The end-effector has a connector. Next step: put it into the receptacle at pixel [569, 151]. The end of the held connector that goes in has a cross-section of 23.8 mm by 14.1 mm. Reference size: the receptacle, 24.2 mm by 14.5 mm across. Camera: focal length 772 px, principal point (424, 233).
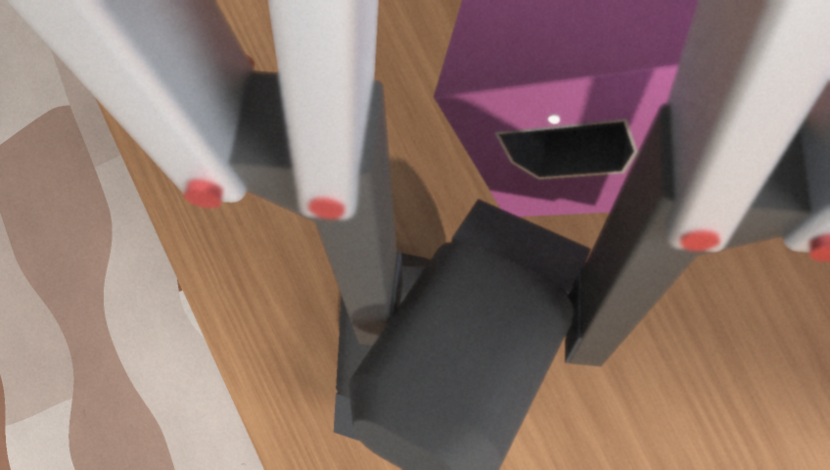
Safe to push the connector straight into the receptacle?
Not yet. Tilt the connector's rear end 14.8 degrees right and 9.3 degrees farther from the camera, pivoting on its tip. Twist it 25.8 degrees counterclockwise, as seen from its rear end. Move the connector 4.7 mm right and 12.9 mm closer to the camera. Then guide it straight in.
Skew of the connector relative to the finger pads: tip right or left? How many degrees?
22.8 degrees right
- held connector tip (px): (527, 244)
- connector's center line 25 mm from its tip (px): (472, 338)
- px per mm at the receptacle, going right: 5.2
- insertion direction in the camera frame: [0.23, -0.84, 0.49]
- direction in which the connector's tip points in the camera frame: [0.47, -0.68, 0.57]
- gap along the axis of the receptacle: 14.5 mm
